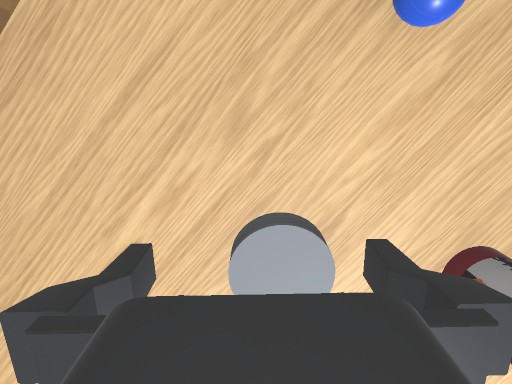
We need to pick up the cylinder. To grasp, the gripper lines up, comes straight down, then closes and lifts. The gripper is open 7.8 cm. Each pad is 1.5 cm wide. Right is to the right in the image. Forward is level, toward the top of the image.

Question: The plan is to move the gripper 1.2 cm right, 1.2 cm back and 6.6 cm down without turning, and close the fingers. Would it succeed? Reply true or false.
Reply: false

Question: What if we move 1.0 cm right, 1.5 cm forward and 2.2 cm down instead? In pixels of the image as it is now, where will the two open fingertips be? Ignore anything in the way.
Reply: [190, 204] and [374, 200]

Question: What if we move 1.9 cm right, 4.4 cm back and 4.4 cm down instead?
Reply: [221, 294] and [365, 292]

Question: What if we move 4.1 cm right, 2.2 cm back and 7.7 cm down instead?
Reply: [260, 233] and [385, 231]

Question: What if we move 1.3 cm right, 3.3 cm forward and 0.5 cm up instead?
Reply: [180, 178] and [418, 173]
